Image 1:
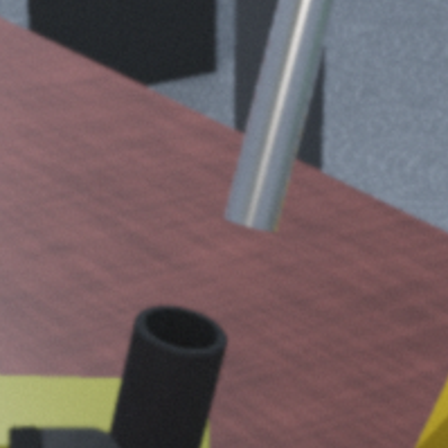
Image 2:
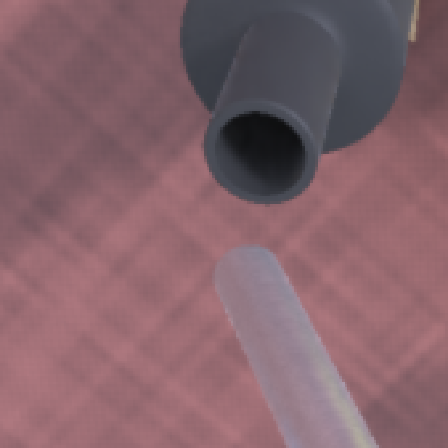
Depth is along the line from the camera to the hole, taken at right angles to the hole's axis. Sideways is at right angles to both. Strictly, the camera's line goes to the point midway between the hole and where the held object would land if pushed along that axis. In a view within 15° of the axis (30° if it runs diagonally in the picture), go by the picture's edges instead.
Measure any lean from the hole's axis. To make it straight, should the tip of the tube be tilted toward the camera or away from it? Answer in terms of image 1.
The tip should be tilted 21° away from the camera.

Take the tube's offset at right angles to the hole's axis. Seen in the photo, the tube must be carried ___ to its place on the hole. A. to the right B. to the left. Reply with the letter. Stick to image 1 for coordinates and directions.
B
